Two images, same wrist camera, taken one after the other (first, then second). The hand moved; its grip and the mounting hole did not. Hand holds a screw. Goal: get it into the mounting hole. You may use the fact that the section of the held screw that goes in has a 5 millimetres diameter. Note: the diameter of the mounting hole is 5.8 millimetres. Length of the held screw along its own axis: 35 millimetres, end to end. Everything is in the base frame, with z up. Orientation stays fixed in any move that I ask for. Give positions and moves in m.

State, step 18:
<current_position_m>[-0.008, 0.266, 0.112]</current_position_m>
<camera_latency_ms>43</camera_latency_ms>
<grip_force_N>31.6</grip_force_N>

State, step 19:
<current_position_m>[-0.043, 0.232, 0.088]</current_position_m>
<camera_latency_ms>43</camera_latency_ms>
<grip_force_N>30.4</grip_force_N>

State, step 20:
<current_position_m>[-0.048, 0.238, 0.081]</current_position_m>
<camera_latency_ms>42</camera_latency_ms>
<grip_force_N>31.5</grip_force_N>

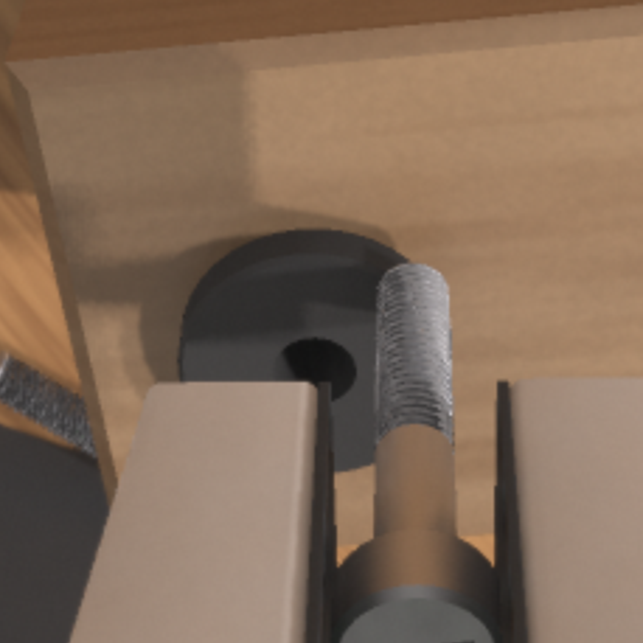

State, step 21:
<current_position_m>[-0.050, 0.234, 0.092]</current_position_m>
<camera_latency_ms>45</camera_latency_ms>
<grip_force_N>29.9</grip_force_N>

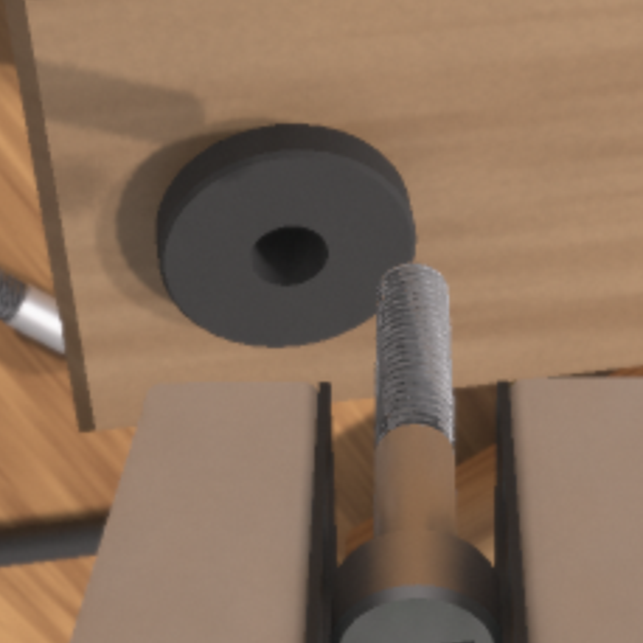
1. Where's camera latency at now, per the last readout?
45 ms

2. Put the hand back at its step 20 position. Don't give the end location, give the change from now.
[0.002, 0.004, -0.011]
